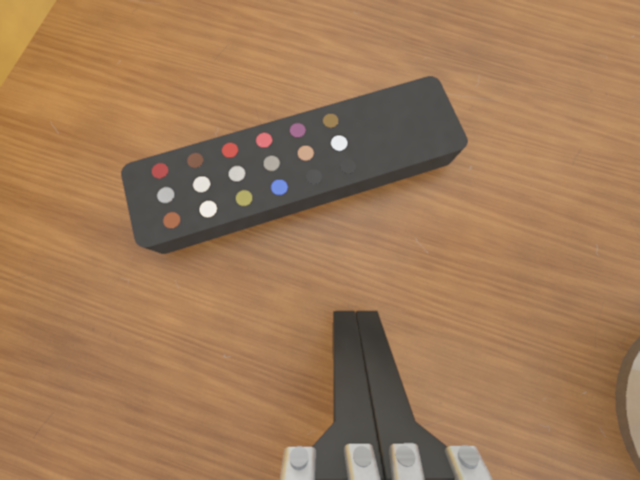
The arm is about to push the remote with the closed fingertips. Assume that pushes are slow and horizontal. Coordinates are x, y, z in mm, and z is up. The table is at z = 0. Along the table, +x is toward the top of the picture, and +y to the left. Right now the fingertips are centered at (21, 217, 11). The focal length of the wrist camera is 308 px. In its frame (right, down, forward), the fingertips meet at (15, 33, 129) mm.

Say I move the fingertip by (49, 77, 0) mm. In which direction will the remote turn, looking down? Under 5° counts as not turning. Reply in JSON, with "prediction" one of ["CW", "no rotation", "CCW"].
{"prediction": "CW"}

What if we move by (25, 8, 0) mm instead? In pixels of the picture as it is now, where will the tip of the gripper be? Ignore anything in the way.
(334, 260)
